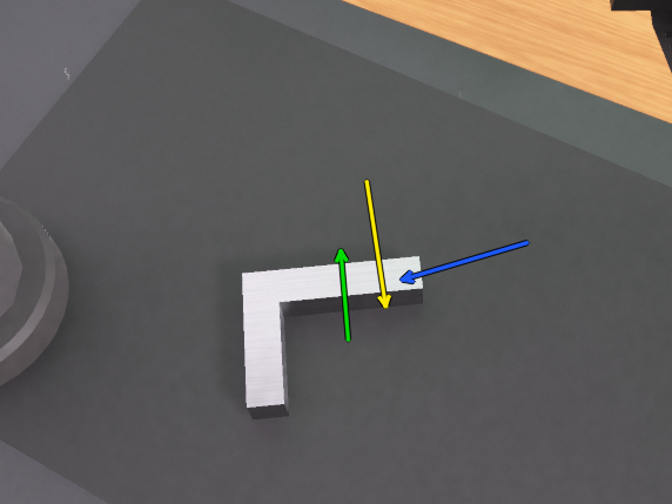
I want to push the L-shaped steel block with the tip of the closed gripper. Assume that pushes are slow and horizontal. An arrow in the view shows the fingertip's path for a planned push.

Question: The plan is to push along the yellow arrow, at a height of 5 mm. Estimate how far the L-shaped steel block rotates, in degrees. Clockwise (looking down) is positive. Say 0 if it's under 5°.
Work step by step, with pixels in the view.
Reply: The push goes from (366, 181) to (385, 306).
In the view, it goes mostly down.
The center of mass is at (308, 314).
The push's line passes right of the center of mass.
Pushing down, right of the center of mass, turns it clockwise.
Answer: 27
